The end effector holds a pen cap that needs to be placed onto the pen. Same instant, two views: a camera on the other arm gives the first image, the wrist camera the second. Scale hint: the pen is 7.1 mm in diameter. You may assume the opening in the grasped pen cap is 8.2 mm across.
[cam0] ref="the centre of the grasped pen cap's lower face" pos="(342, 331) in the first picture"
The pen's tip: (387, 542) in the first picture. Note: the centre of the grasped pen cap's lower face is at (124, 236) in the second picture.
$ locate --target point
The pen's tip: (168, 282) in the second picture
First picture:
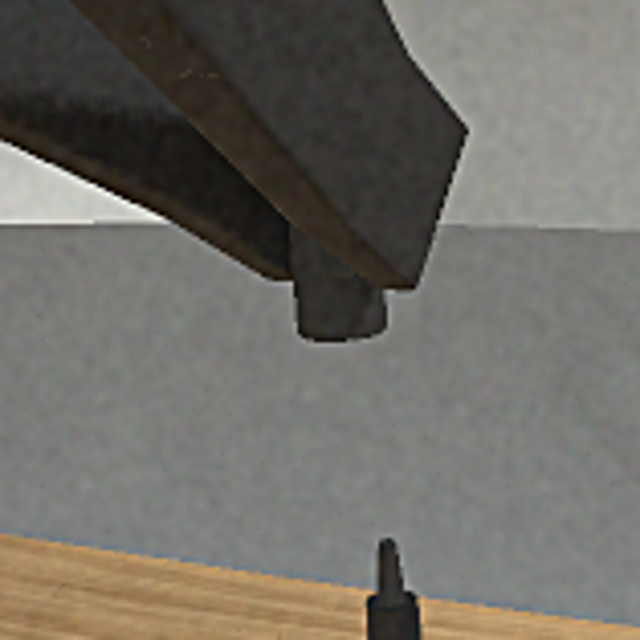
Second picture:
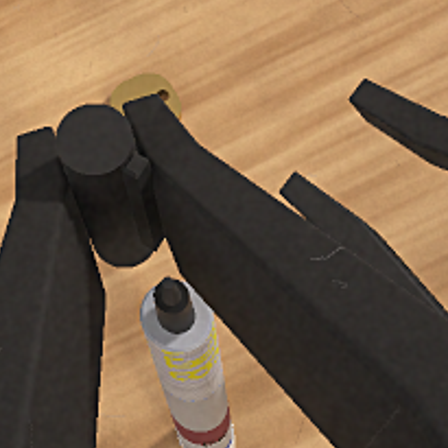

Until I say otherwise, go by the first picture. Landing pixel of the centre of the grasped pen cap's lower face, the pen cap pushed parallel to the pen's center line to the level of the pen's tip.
(358, 533)
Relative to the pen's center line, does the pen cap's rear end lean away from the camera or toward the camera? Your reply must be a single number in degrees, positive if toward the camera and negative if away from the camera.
0
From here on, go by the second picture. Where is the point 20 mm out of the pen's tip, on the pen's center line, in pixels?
(158, 242)
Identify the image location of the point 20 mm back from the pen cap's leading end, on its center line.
(109, 188)
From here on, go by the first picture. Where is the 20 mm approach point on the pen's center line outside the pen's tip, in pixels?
(375, 379)
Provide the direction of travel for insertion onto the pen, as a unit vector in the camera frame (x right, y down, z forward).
[0.02, 0.93, 0.36]
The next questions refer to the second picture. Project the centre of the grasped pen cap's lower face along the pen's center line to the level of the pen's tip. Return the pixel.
(139, 286)
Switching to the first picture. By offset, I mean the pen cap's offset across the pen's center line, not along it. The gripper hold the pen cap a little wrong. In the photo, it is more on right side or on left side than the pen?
Left side
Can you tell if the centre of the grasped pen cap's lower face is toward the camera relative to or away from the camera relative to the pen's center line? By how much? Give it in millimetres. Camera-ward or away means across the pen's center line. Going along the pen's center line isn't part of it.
away, 3.7 mm
